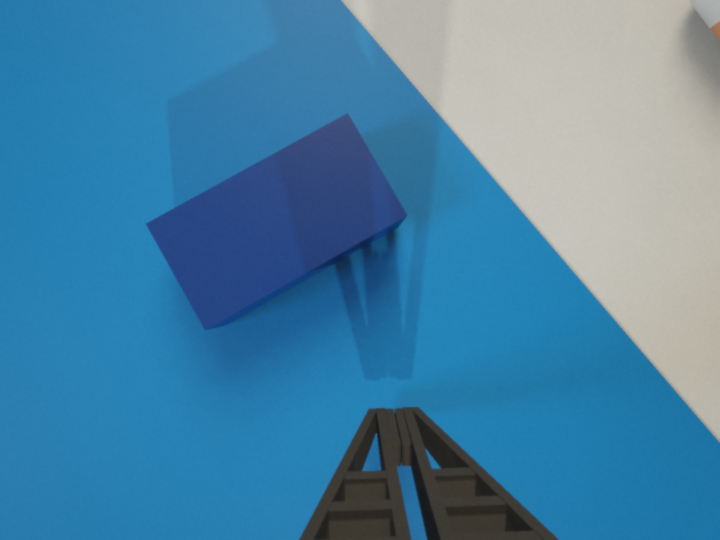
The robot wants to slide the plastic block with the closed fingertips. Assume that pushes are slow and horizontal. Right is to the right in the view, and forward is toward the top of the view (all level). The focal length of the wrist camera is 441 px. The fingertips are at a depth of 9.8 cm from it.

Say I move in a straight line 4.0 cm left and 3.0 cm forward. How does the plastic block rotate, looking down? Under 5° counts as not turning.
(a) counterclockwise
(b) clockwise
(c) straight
b

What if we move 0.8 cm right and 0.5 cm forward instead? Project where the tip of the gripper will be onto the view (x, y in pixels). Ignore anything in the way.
[428, 394]
